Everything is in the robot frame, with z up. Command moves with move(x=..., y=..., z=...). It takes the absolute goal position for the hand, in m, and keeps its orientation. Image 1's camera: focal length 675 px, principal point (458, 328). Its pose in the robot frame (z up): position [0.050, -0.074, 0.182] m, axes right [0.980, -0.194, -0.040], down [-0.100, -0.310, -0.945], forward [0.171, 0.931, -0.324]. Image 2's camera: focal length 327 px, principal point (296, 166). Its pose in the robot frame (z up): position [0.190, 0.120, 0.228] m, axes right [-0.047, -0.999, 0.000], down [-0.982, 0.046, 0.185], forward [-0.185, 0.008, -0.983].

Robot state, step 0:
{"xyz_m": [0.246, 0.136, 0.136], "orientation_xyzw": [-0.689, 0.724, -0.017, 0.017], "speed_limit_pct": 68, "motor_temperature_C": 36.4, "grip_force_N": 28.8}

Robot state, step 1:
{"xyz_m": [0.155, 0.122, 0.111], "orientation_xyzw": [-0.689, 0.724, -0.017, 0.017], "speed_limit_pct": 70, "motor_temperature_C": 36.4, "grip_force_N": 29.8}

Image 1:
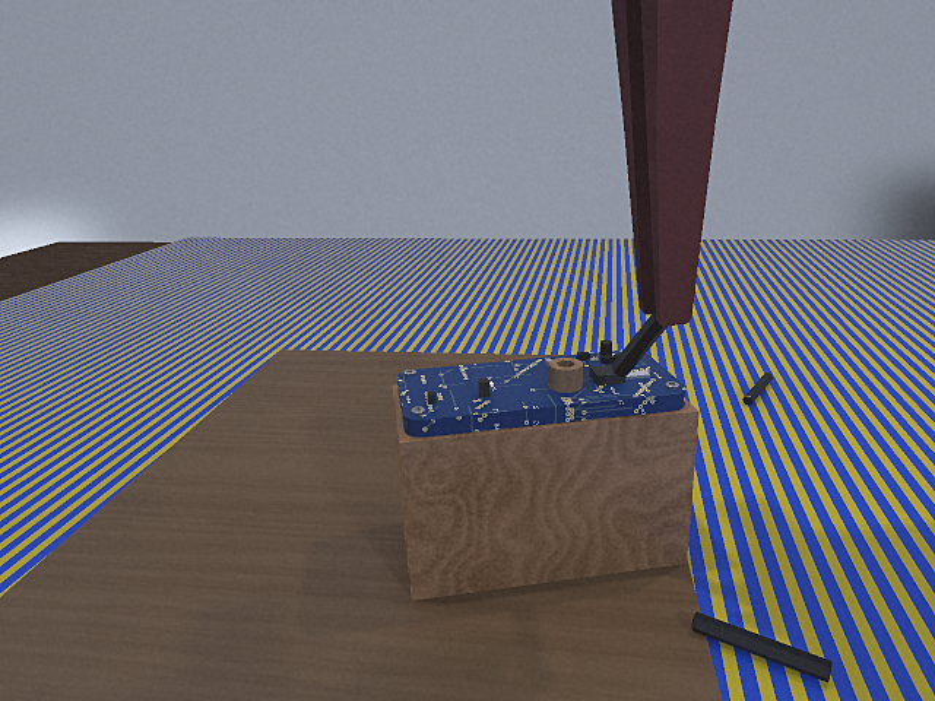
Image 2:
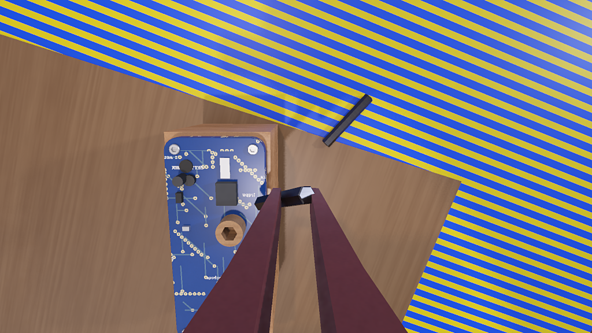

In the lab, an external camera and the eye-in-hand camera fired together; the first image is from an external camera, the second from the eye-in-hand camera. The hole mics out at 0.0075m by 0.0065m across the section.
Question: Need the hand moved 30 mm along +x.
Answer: move(x=0.185, y=0.122, z=0.111)
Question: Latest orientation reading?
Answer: [-0.689, 0.724, -0.017, 0.017]
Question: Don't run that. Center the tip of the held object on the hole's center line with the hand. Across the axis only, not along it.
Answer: move(x=0.141, y=0.138, z=0.111)
